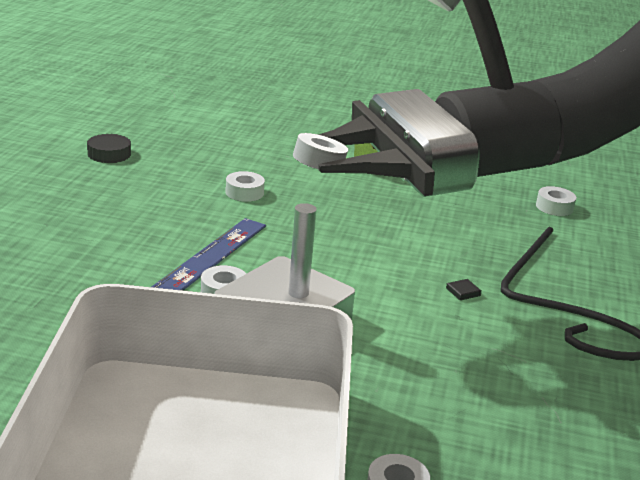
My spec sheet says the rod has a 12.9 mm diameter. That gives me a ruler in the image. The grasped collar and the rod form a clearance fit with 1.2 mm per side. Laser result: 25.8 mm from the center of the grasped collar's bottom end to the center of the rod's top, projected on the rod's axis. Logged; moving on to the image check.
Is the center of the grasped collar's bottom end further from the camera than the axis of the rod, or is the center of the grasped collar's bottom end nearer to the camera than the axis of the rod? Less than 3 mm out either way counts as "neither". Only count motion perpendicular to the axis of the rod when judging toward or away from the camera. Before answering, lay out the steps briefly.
Leading end at (317, 162), rod at (305, 208)
Gap along the axis ≈ 25.8 mm
Pushed straight on, it lands at (314, 201)
Its miss has a component of 7.6 px further from the camera
Scale that way ≈ 0.75 px/mm
Offset = 7.6 / 0.75 = 10.1 mm
Answer: Further
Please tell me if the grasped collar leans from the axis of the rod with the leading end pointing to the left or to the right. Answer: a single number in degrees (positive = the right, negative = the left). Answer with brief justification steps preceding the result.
Leading end at (317, 162)
10 mm back along its center line: (322, 146)
If it were straight, that would be at (318, 146)
The difference has a component of 3.4 px to the right
At about 1.72 px/mm, that's 3.4 / 1.72 = 2.0 mm
Its back end leans asin(2.0 / 10) = 12° that way, so its leading end points to the left
Answer: -12
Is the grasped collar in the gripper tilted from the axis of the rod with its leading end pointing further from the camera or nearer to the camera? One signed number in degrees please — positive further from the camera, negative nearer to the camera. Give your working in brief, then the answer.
Leading end at (317, 162)
10 mm back along its center line: (322, 146)
If it were straight, that would be at (318, 146)
The difference has a component of 0.9 px further from the camera
At about 0.67 px/mm, that's 0.9 / 0.67 = 1.3 mm
Its back end leans asin(1.3 / 10) = 7° that way, so its leading end points nearer to the camera
Answer: -7
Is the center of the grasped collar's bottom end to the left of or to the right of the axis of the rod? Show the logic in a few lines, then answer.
Leading end at (317, 162), rod at (305, 208)
Gap along the axis ≈ 25.8 mm
Pushed straight on, it lands at (314, 201)
Its miss has a component of 7.6 px to the right
Scale that way ≈ 1.68 px/mm
Offset = 7.6 / 1.68 = 4.5 mm
Answer: Right
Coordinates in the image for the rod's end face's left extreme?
(294, 207)
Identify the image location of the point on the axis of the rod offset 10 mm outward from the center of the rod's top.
(307, 193)
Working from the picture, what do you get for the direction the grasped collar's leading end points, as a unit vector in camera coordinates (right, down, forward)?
[-0.28, 0.90, 0.34]
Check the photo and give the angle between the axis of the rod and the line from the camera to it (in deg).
63
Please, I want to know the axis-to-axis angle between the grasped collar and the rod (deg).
14
